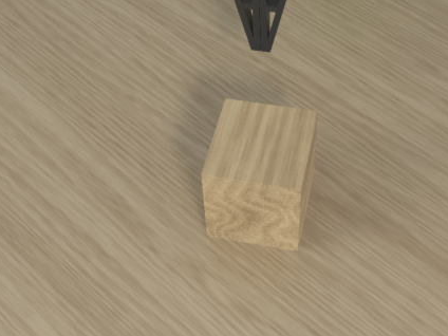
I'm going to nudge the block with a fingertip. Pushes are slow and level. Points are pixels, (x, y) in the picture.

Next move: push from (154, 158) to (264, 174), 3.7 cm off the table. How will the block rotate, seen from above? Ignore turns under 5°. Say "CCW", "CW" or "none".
CCW
